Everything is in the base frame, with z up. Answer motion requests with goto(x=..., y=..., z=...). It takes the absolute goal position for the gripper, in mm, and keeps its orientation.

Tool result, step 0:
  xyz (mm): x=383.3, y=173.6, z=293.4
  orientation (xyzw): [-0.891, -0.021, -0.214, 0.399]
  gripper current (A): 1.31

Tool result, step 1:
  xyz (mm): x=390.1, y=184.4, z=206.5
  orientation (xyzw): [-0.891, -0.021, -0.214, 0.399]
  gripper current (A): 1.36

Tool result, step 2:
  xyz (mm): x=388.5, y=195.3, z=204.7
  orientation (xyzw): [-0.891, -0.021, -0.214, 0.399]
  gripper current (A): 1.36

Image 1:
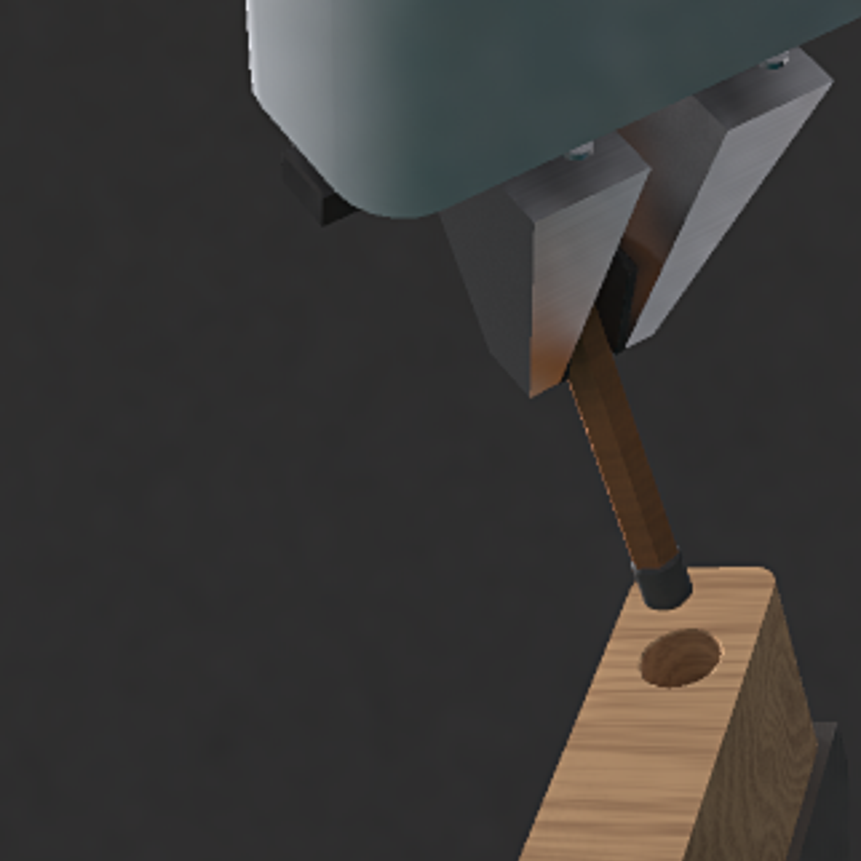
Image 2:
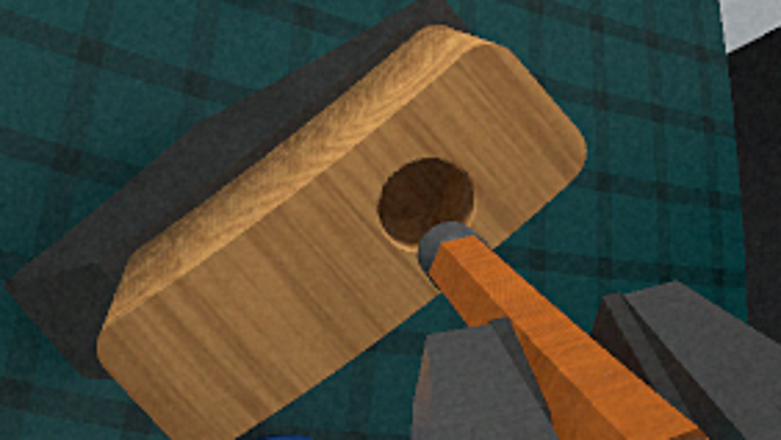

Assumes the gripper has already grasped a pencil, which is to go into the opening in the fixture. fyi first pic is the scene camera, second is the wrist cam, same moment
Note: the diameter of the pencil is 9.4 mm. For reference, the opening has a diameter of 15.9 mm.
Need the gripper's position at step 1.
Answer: x=390.1, y=184.4, z=206.5
